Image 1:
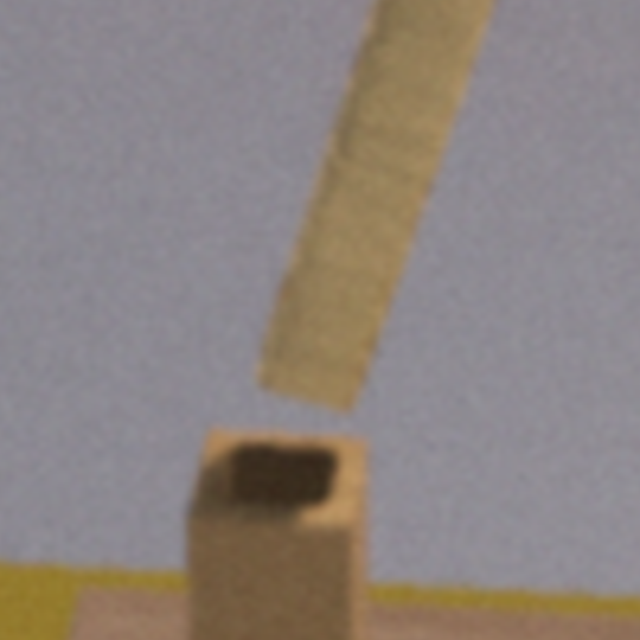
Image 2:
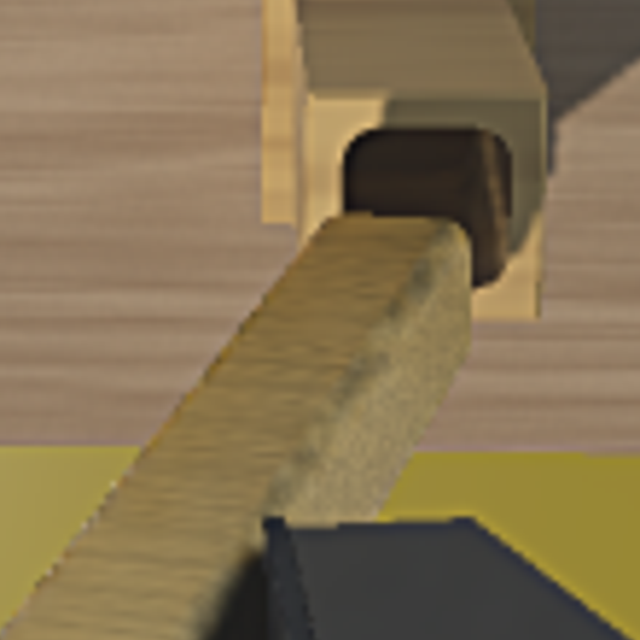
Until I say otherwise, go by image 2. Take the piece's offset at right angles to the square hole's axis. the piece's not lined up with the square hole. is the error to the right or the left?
to the left
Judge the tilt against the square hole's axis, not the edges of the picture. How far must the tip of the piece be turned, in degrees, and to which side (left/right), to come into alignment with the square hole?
16 degrees, left
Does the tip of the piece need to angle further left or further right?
Further left
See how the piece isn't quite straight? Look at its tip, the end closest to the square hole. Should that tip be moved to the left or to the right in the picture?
Left
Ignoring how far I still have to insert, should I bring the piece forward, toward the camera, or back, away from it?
I should bring it forward.
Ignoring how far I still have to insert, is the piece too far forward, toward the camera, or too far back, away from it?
It's too far back.
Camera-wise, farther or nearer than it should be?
Farther
